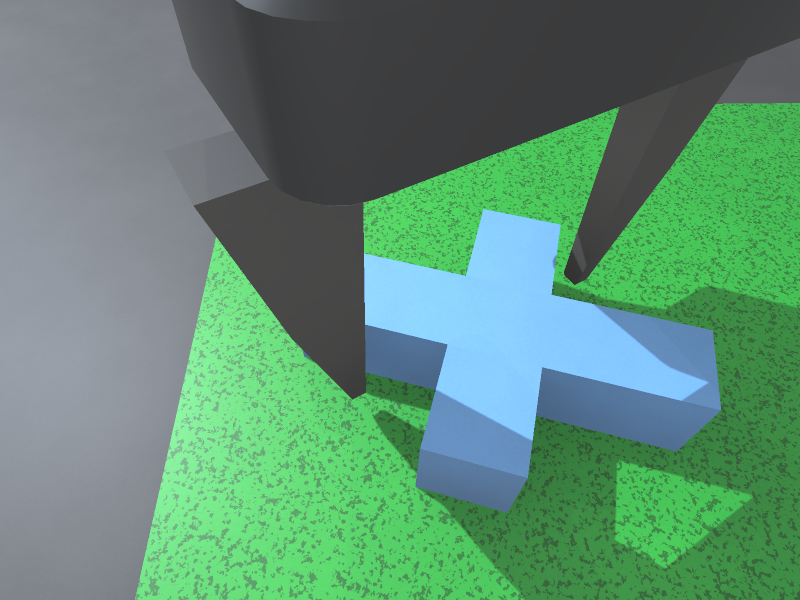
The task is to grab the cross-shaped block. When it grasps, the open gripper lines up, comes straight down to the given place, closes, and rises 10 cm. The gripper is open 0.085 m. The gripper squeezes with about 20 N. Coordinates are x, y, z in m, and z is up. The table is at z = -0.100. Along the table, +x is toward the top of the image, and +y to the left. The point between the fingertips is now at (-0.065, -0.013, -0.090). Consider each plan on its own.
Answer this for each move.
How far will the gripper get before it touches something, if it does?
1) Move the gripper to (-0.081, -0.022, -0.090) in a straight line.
All the way
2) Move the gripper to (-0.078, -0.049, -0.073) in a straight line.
About 0.024 m
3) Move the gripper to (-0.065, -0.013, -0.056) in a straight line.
All the way
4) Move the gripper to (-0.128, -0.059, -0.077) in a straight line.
About 0.027 m
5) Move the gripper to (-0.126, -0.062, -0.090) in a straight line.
About 0.025 m
